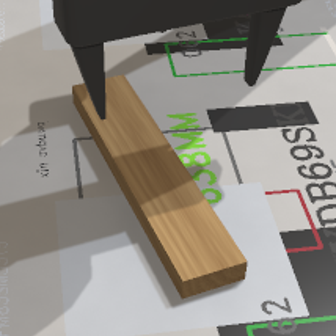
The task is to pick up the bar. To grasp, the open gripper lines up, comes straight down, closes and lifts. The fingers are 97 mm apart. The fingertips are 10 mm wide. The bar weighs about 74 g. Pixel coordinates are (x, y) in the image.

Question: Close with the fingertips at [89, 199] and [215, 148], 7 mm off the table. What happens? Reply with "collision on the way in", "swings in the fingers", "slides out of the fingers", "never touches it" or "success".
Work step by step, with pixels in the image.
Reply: Way in: clear.
The fingers overlap it by 8 mm from their tips.
Width at the pads: 41 mm
Once gripped, the pads press on it about 10° from head-on.
Weight: about 74 g
Center of mass: [149, 171], 2 mm horizontally from the middle of where it's gripped
The pads can hold that.
Answer: success
